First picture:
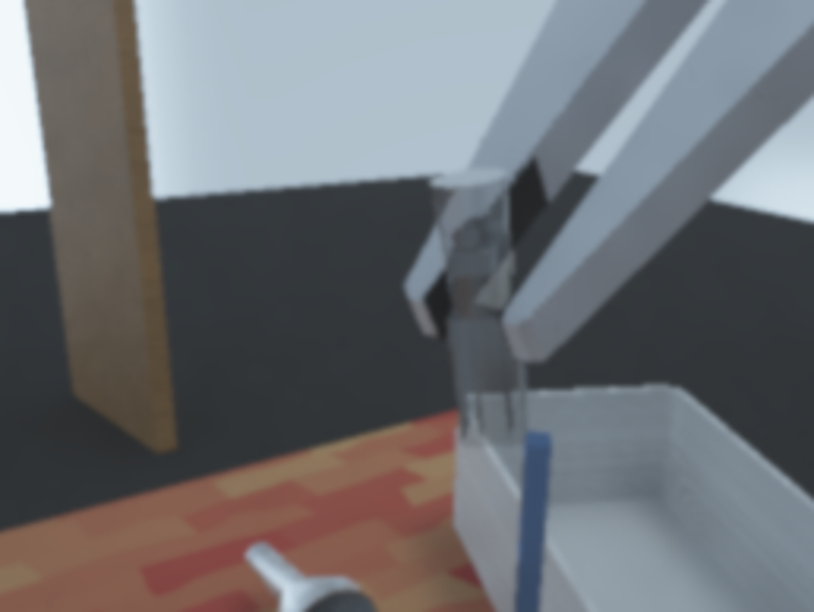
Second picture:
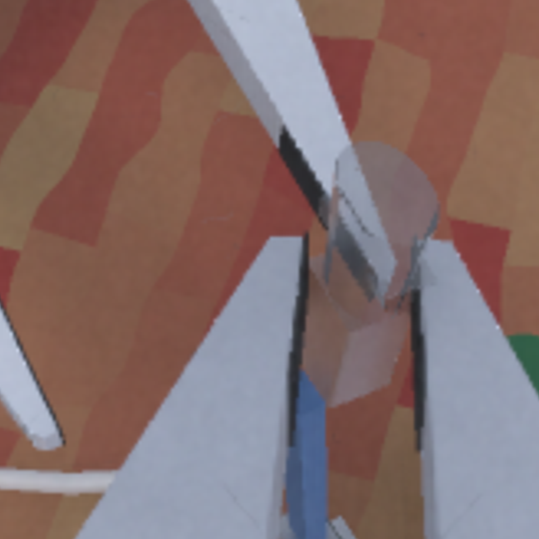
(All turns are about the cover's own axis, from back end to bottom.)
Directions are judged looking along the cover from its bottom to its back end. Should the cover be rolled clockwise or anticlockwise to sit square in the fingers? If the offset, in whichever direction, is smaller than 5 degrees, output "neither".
Anticlockwise
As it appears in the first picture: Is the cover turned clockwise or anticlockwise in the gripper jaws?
Anticlockwise
